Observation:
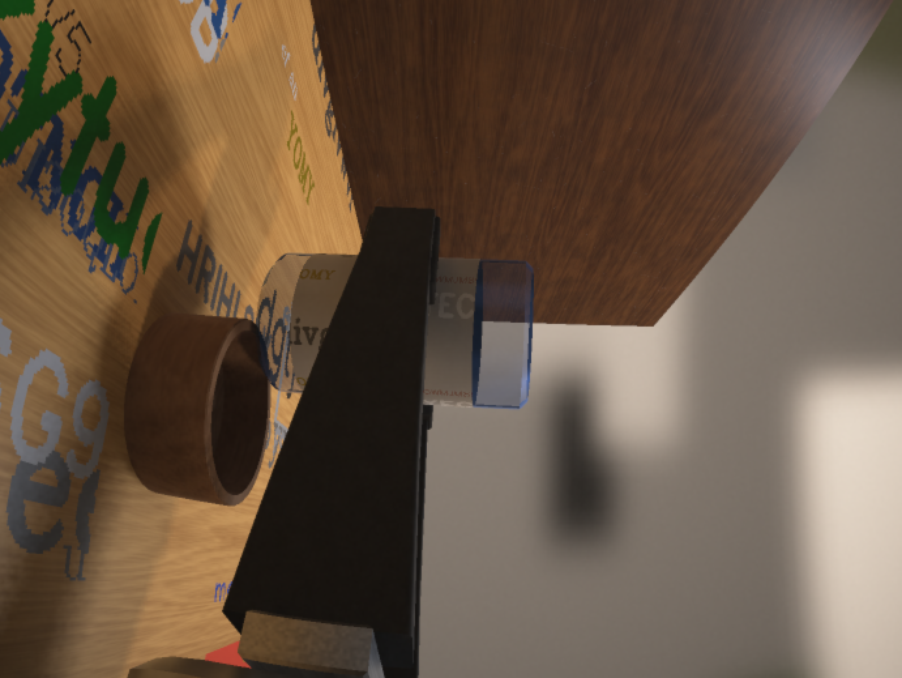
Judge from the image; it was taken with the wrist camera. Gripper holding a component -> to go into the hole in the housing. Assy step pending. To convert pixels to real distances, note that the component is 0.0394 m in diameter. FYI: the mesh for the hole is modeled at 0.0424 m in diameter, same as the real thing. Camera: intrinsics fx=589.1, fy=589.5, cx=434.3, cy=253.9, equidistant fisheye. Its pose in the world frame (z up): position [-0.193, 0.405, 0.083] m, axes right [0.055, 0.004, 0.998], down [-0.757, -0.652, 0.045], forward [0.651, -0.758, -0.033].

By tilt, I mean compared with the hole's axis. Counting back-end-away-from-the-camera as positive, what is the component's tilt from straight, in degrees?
-6 degrees
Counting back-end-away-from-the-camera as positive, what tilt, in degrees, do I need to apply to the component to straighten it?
6 degrees
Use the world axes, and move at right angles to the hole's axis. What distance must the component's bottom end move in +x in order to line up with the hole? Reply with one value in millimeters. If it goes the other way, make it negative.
-31.0
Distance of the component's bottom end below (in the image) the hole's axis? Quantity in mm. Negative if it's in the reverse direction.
-25.4
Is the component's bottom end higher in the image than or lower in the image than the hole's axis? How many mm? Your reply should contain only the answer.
higher, 25.4 mm
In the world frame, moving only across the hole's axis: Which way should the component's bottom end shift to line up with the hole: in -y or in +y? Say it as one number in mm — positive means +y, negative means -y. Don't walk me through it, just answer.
3.7
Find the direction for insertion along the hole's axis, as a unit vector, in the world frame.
[0.00, 0.00, -1.00]
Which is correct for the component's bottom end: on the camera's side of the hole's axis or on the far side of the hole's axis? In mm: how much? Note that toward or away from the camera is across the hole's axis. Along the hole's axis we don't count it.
far side, 18.2 mm
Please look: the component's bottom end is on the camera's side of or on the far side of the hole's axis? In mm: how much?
far side, 18.2 mm
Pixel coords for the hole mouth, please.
(243, 413)
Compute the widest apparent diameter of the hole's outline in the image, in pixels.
165 px
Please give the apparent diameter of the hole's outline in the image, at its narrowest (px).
56 px
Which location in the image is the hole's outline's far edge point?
(267, 409)
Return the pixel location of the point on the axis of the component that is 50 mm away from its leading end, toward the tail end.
(457, 332)
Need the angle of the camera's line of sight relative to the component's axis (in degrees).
67°
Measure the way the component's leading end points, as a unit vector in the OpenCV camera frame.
[-0.99, -0.03, 0.14]
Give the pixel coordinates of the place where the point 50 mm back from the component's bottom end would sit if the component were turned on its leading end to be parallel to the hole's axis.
(458, 332)
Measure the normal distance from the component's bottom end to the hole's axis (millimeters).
31.2 mm
